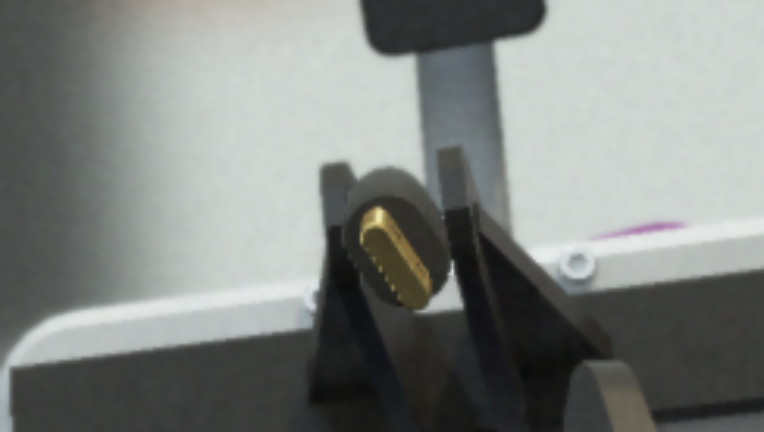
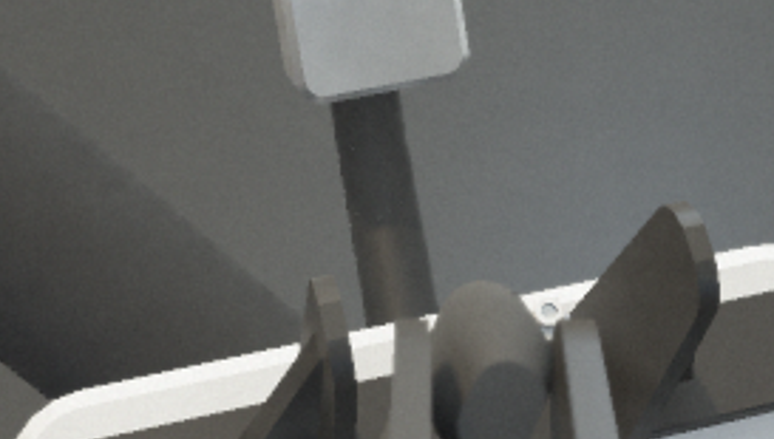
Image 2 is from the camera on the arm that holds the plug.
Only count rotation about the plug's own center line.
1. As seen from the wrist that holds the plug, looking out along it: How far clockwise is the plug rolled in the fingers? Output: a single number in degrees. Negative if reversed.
24
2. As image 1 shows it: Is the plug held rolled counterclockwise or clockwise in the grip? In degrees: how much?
24° counterclockwise
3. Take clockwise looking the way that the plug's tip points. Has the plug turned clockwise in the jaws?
yes
